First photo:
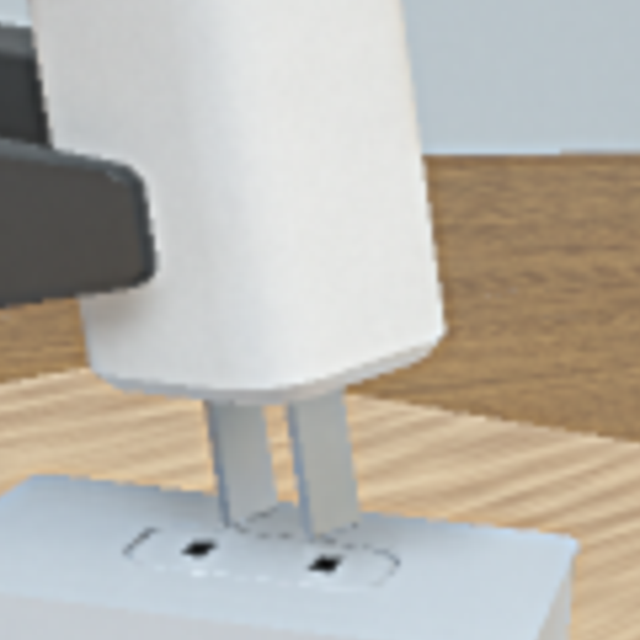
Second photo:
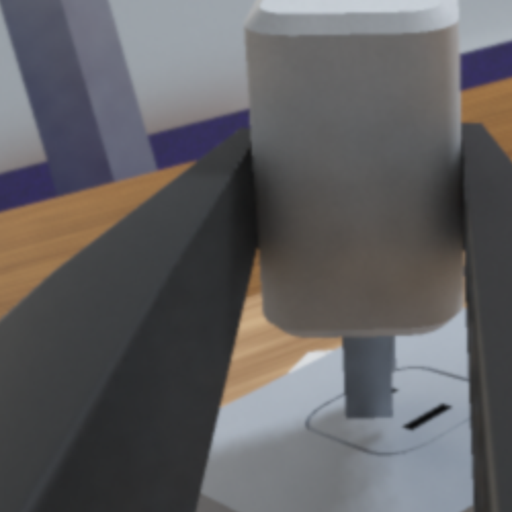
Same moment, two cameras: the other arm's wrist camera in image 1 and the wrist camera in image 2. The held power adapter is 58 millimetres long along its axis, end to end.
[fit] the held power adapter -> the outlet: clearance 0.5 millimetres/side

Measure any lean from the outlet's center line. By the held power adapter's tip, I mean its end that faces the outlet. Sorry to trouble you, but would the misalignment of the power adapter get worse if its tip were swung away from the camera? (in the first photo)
Yes
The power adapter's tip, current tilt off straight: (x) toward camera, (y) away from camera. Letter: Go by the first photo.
y
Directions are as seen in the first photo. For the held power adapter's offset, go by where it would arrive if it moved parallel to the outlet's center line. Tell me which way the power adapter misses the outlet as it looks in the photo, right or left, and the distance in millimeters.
Right, 2.6 millimeters
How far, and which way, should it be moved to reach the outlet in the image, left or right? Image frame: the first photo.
2.6 mm left
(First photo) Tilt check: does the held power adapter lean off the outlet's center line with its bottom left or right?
right
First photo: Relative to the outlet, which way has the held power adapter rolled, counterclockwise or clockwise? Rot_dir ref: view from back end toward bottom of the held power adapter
clockwise
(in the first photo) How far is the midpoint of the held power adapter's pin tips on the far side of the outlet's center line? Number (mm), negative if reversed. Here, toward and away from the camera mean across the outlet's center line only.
2.0
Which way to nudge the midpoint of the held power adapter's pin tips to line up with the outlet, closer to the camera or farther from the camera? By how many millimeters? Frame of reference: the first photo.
closer, 2.0 mm
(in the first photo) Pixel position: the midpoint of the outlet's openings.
[262, 556]
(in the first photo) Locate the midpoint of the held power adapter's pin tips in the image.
[291, 525]
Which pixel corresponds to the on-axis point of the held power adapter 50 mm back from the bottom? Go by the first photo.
[215, 22]
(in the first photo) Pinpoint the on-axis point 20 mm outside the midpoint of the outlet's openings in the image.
[279, 357]
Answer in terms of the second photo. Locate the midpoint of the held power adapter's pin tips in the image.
[371, 392]
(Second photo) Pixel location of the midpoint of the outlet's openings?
[400, 407]
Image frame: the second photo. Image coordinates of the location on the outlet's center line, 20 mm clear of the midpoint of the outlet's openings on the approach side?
[365, 274]
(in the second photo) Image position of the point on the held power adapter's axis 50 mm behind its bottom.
[357, 45]
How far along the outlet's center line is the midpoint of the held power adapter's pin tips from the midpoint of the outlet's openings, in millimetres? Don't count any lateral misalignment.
3.0 mm
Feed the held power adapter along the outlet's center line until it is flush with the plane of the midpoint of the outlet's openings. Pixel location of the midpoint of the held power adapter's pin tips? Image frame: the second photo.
[377, 412]
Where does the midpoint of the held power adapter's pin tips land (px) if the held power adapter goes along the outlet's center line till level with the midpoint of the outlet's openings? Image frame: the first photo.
[289, 554]
